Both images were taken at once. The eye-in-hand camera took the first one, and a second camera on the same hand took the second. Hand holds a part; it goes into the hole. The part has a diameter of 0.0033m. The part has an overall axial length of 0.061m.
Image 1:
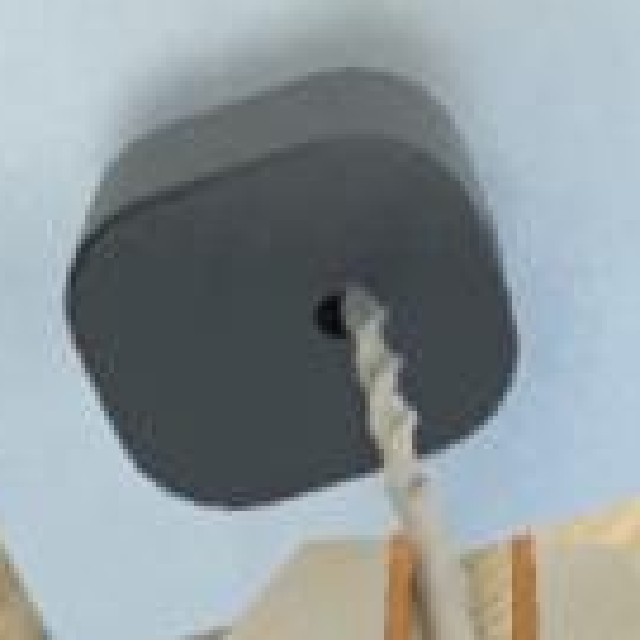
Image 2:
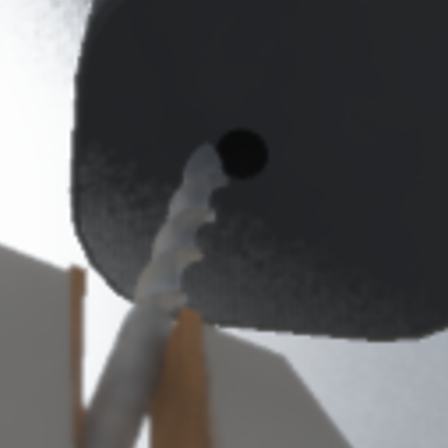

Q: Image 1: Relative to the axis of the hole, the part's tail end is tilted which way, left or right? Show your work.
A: Leading end at (362, 299)
30 mm back along its center line: (416, 502)
If it were straight, that would be at (368, 501)
The difference has a component of 47.5 px right
At about 15.93 px/mm, that's 47.5 / 15.93 = 3.0 mm
Its tail end leans asin(3.0 / 30) = 6° that way, so its leading end points left
Final answer: right

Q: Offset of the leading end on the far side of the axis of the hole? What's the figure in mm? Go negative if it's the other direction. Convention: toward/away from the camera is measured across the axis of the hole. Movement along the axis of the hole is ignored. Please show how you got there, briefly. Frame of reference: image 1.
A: Image 1: leading end at (362, 299), hole at (339, 316)
Image 2: leading end at (210, 164), hole at (241, 154)
Let g be the gap along the axis, d the offset away from image 1's camera, and s the offset to the right in image 1
s ≈ 1.8 mm
In image 1 it looks -1.3 mm out along the axis: 0.43 g + 0.9 d - 0.01 s = -1.3
In image 2 it looks 0.9 mm out along the axis: 0.33 g - 0.88 d - 0.35 s = 0.9
Solving: g = 0.4 mm, d = -1.6 mm
Final answer: -1.6
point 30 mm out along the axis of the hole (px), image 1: (340, 521)
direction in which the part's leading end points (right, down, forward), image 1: [-0.17, -0.32, 0.93]
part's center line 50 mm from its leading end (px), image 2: (106, 438)
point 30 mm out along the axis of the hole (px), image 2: (237, 317)
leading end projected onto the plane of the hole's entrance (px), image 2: (210, 163)
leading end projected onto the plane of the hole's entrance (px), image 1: (362, 298)

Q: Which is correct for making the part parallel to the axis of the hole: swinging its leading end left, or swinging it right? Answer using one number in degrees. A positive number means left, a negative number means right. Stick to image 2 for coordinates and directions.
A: +5

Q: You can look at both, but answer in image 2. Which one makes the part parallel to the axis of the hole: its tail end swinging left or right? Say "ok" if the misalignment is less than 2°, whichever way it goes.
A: right

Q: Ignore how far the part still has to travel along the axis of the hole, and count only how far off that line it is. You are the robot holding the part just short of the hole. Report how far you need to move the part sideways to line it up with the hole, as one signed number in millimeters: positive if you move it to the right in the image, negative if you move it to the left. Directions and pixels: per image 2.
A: +2.3 mm

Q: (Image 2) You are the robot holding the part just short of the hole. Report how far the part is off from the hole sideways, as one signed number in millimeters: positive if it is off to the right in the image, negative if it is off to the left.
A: -2.3 mm
